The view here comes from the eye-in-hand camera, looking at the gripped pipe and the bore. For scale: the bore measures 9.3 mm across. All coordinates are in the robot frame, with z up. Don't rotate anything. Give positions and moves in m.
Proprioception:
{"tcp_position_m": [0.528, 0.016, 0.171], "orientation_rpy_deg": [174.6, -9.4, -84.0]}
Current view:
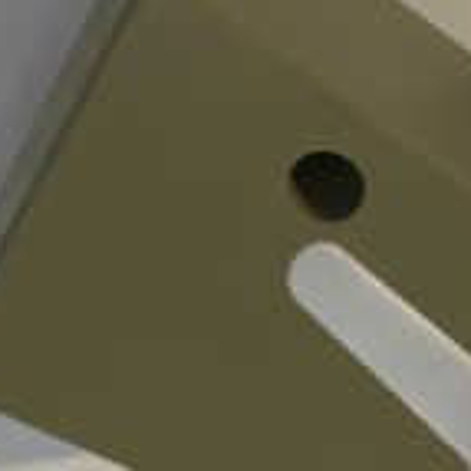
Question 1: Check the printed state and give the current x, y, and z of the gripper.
[0.528, 0.016, 0.171]

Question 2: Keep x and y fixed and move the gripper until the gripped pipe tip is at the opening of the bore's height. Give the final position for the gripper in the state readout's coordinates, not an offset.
[0.528, 0.016, 0.141]
